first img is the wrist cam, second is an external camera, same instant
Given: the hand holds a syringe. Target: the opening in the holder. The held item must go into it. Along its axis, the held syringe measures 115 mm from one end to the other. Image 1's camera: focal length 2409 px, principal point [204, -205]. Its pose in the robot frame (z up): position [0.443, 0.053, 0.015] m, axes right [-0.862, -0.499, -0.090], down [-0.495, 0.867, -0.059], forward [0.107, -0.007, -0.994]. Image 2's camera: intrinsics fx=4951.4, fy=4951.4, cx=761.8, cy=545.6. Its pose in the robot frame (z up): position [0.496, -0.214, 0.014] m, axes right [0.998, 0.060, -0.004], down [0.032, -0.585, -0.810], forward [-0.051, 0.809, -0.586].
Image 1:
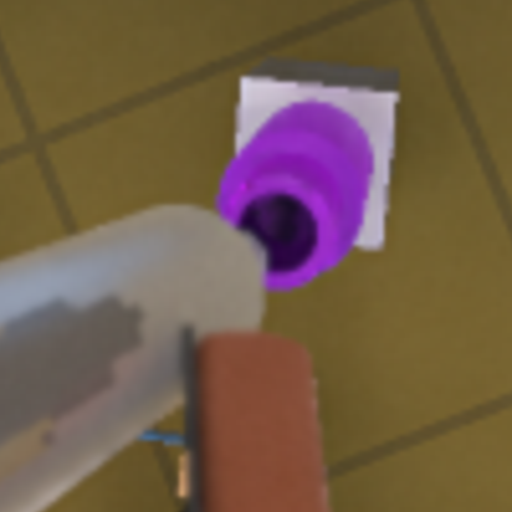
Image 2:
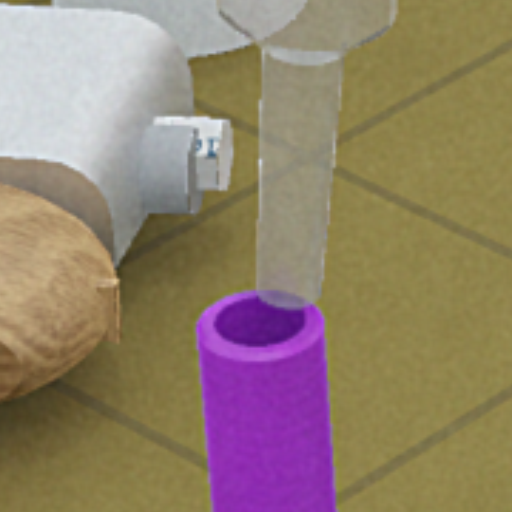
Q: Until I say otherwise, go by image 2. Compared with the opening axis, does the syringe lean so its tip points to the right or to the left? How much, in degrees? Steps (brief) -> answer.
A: Tip at [288, 291]
10 mm back along its center line: [296, 172]
If it were straight, that would be at [280, 172]
The difference has a component of 15.9 px to the right
At about 14.15 px/mm, that's 15.9 / 14.15 = 1.1 mm
Its tail end leans asin(1.1 / 10) = 6° that way, so its tip points to the left
Final answer: 6° left

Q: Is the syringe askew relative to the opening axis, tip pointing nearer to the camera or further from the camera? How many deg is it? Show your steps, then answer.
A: Tip at [288, 291]
10 mm back along its center line: [296, 172]
If it were straight, that would be at [280, 172]
The difference has a component of 0.5 px further from the camera
At about 7.36 px/mm, that's 0.5 / 7.36 = 0.1 mm
Its tail end leans asin(0.1 / 10) = 1° that way, so its tip points nearer to the camera
Final answer: 1° nearer

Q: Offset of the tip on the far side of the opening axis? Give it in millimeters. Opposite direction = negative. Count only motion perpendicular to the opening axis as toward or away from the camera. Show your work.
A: Tip at [288, 291], opening at [260, 321]
Gap along the axis ≈ 0.4 mm
Pushed straight in, it lands at [289, 296]
Its miss has a component of 23.3 px further from the camera
Scale that way ≈ 7.57 px/mm
Offset = 23.3 / 7.57 = 3.1 mm
Final answer: 3.1

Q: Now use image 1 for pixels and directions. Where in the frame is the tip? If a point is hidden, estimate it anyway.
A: [238, 260]

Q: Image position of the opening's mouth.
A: [277, 233]

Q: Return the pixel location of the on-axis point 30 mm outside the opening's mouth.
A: [250, 286]

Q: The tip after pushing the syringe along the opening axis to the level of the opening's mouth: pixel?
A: [238, 259]

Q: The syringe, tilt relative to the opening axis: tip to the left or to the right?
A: Right

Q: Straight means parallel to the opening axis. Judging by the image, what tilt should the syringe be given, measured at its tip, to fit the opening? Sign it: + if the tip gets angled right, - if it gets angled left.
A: -6°

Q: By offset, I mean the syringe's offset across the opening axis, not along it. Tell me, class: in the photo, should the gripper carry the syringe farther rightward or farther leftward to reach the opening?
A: It should carry it farther rightward.

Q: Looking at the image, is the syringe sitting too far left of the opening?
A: Yes
